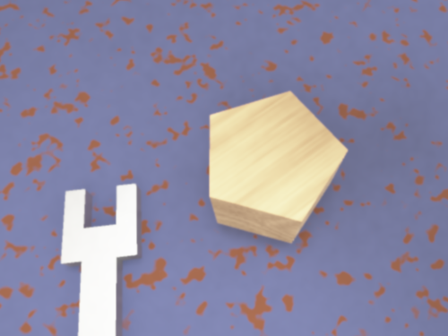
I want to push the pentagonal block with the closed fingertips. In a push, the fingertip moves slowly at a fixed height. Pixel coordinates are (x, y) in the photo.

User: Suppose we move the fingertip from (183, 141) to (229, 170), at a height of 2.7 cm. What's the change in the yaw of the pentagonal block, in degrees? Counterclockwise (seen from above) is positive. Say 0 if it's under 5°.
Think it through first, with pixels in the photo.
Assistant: In the photo, it goes mostly right.
The center of mass is at (269, 170). Projected to the push's height, it's at (270, 166).
The push's line passes below the center of mass.
Pushing right, below the center of mass, turns it counterclockwise.
Answer: 14
